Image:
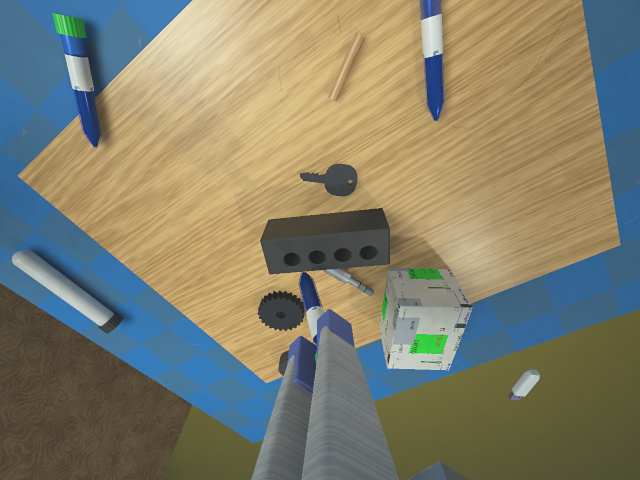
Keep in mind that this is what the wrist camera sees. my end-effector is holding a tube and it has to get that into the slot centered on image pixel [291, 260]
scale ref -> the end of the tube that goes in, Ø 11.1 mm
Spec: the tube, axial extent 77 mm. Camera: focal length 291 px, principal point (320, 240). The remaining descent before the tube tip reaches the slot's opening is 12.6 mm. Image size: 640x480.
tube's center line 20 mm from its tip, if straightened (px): (301, 291)
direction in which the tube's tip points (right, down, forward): [-0.24, -0.57, 0.79]
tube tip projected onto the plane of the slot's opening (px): (304, 262)
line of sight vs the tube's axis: 43°
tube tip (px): (303, 272)
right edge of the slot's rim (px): (300, 261)
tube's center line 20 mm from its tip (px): (309, 292)
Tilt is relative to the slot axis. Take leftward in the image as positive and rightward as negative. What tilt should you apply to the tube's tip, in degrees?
-16°
